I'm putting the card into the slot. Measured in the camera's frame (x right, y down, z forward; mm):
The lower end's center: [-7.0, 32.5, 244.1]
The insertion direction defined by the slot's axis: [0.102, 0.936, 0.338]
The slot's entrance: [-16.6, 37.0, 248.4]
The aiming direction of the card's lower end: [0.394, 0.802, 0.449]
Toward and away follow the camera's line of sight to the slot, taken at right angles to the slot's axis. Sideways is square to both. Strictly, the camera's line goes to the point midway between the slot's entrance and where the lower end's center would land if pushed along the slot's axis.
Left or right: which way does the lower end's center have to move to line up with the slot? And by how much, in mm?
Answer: Left, 10 mm
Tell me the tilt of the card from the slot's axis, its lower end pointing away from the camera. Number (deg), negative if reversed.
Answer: 7
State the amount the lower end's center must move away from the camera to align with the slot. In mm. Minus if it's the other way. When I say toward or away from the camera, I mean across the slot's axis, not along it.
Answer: 4
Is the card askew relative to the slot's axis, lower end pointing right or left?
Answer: Right
